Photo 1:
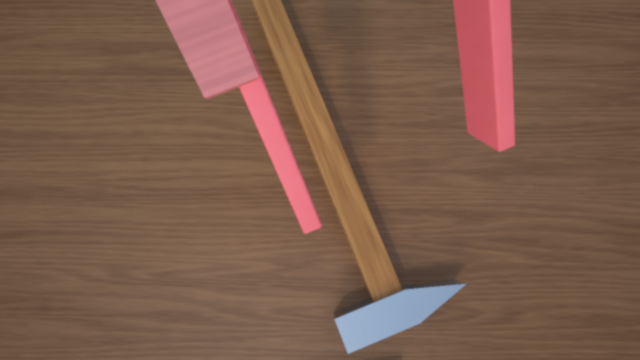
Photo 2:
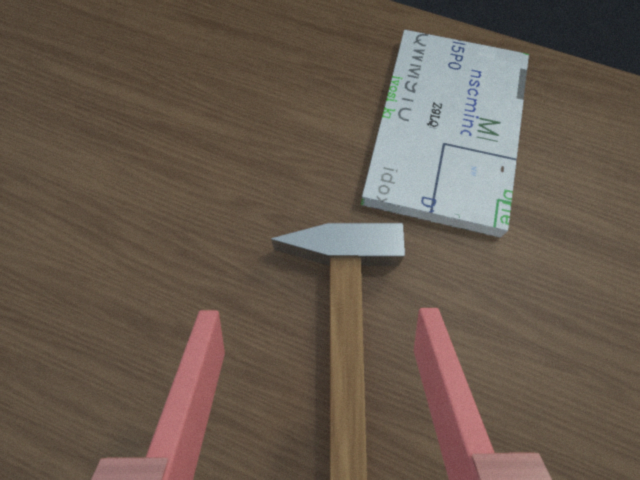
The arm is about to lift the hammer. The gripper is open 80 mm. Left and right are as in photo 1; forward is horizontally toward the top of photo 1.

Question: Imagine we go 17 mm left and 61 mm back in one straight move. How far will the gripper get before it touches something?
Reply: All the way
